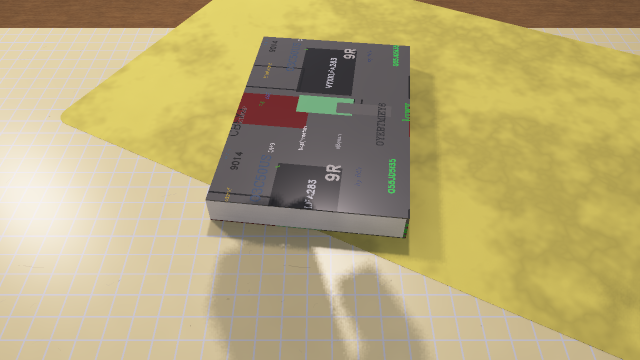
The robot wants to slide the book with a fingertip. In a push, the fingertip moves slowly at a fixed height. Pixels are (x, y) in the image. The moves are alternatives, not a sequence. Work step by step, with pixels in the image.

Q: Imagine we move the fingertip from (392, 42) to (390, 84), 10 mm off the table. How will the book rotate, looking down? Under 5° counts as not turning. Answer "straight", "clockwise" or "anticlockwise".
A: Center of mass: (323, 121)
Looking along the push, its line passes 52 mm left of the center of mass.
Pushing on the left turns it clockwise.
Answer: clockwise

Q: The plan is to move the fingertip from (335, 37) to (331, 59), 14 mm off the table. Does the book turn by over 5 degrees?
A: Center of mass: (323, 121)
Looking along the push, its line passes 2 mm right of the center of mass.
That leaves almost no lever to turn it.
Answer: No

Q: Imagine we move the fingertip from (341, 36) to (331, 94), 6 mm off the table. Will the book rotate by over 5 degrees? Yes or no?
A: Center of mass: (323, 121)
Looking along the push, its line passes 2 mm left of the center of mass.
That leaves almost no lever to turn it.
Answer: No
